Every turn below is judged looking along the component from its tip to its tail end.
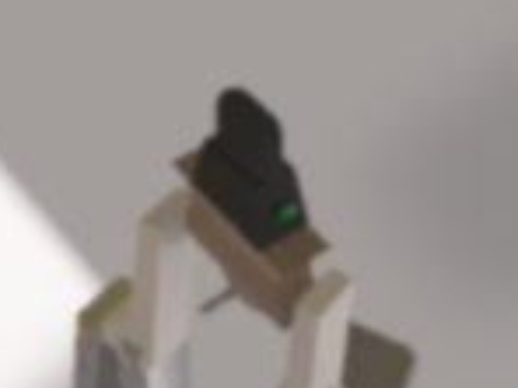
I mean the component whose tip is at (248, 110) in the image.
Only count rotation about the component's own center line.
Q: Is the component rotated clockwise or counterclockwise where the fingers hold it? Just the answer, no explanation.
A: Clockwise
